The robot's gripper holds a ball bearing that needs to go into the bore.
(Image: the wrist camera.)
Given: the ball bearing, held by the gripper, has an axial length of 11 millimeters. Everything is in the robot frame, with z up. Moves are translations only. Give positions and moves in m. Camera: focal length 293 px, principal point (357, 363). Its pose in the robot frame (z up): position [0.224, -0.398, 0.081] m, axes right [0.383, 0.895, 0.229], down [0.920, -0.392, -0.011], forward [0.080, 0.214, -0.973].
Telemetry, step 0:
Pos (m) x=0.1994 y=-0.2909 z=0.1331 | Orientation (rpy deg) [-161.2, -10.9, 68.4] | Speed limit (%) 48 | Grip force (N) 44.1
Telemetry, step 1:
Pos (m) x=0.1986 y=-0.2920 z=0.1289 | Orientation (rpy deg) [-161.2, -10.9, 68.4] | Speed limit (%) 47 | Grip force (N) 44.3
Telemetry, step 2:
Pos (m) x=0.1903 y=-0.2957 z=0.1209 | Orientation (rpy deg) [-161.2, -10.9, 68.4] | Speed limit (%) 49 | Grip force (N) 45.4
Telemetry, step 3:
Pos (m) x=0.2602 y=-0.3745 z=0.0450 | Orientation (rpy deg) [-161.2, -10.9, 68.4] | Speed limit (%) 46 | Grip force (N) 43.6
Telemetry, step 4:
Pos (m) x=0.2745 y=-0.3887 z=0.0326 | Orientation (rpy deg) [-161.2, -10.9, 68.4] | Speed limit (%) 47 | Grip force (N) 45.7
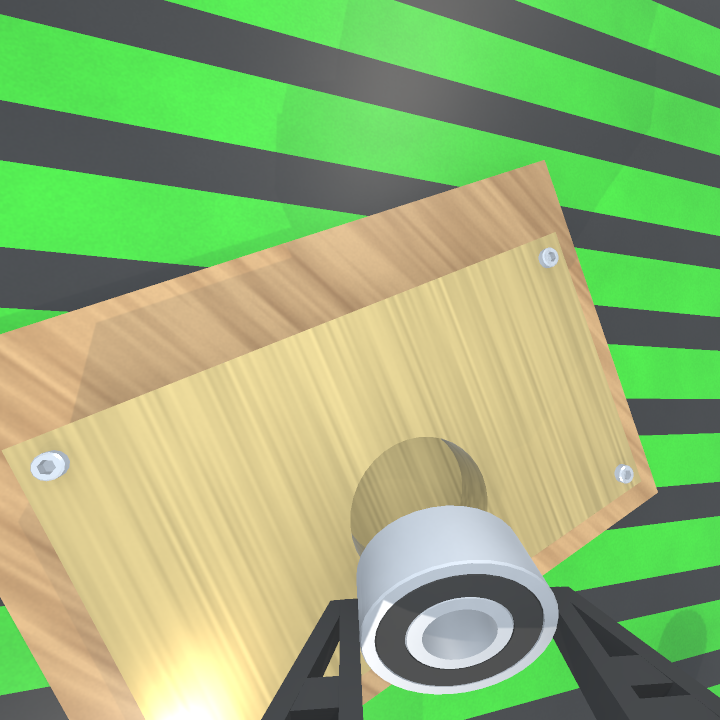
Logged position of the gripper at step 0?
x=0.1994 y=-0.2909 z=0.1331

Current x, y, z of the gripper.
x=0.2745 y=-0.3887 z=0.0326

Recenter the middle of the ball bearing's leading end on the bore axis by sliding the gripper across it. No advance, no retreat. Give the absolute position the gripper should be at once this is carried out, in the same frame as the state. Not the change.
x=0.2671 y=-0.3852 z=0.0326

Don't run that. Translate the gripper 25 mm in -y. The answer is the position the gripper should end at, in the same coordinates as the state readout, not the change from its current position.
x=0.2745 y=-0.4137 z=0.0326
